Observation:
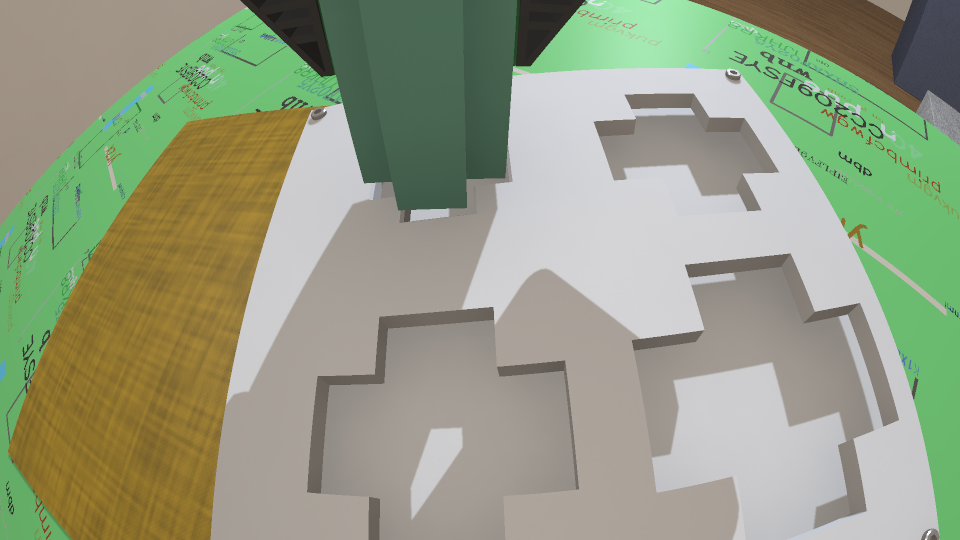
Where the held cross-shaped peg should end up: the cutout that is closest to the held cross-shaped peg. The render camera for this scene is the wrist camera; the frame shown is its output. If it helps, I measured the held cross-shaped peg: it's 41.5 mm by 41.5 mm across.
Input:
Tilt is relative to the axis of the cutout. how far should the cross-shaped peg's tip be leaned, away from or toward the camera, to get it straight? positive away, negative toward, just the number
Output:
-2°
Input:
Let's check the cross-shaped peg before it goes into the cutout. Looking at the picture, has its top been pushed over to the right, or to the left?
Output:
Right
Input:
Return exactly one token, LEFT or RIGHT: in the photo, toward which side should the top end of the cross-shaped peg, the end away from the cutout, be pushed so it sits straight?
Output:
LEFT
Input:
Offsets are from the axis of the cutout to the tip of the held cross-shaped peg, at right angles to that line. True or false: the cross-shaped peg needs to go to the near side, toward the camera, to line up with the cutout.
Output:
False
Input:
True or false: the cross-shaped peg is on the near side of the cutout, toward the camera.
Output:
True
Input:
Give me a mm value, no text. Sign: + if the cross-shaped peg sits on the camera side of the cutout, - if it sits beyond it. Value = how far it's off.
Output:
5
